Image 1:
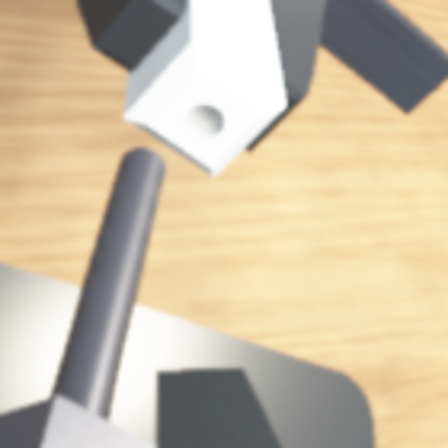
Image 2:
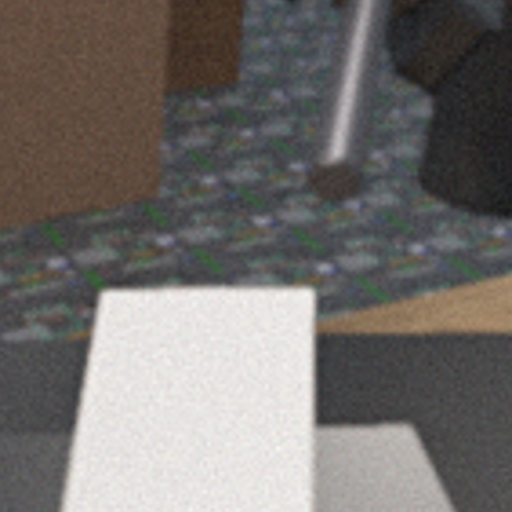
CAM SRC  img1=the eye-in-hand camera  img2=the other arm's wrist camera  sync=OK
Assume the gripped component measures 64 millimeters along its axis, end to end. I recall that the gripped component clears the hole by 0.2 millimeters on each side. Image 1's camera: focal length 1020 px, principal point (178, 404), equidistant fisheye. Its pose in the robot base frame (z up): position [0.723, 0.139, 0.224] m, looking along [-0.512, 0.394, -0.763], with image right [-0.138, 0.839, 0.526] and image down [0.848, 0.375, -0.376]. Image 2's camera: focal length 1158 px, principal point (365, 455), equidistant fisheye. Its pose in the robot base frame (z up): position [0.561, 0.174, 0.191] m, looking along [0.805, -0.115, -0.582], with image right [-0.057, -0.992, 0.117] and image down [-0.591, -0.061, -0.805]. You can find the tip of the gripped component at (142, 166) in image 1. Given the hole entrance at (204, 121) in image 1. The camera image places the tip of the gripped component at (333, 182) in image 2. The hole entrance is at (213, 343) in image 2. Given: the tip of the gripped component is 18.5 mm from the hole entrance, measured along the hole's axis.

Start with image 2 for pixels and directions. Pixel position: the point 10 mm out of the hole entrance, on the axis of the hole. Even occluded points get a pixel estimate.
(222, 252)

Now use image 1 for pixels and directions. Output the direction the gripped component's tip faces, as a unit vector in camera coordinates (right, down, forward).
[0.10, -0.68, 0.73]

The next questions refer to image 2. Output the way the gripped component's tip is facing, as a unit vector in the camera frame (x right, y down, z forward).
[-0.09, 0.76, -0.65]

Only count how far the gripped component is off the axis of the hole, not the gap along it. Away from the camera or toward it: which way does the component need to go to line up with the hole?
away

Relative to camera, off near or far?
Near

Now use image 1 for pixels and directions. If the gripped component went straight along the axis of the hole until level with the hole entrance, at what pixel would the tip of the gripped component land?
(147, 79)

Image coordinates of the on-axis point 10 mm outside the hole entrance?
(205, 167)

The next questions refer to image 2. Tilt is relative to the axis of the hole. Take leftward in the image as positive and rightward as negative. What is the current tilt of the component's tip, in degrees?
7°

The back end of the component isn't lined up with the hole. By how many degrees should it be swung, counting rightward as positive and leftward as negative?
-7°

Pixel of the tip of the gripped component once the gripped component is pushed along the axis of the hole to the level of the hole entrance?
(334, 338)

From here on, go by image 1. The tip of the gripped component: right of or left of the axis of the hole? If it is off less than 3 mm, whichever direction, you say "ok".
Left

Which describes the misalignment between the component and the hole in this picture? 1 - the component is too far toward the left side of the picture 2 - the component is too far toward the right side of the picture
1

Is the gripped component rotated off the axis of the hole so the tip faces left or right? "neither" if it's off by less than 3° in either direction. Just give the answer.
Right

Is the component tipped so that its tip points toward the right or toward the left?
Its tip points toward the right.

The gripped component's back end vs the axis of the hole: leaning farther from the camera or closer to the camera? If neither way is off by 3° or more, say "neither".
Closer

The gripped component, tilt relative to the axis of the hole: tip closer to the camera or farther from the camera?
Farther
